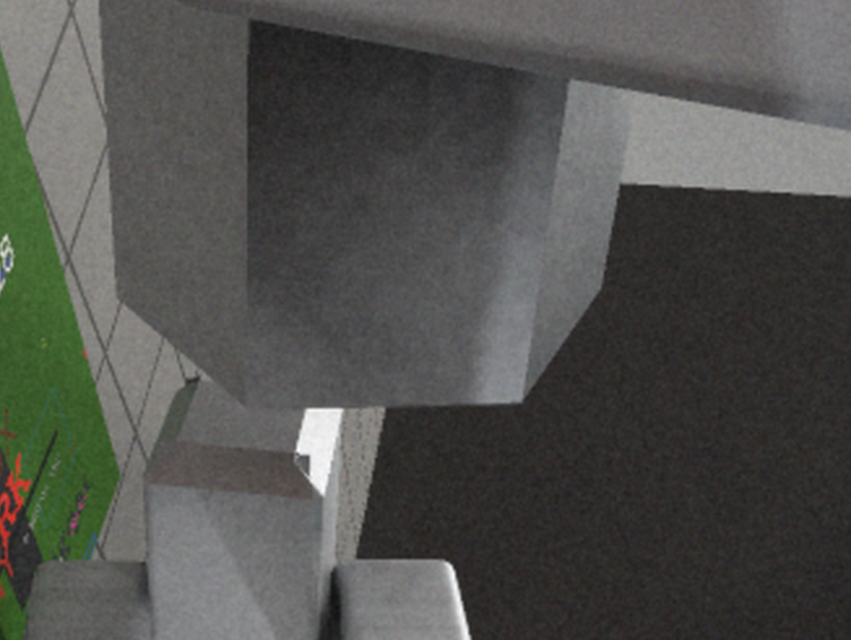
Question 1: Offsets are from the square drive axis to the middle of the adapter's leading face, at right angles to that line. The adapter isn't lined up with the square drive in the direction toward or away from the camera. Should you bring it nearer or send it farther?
Farther

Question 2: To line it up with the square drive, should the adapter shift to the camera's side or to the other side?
the other side

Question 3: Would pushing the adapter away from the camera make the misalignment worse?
No

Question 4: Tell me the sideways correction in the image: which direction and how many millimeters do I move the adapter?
Left, 5.4 mm

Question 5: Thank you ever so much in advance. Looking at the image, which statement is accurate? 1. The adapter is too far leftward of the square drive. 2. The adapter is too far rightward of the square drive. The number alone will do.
2

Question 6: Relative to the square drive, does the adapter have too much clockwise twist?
No.

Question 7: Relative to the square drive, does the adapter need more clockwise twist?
Yes.
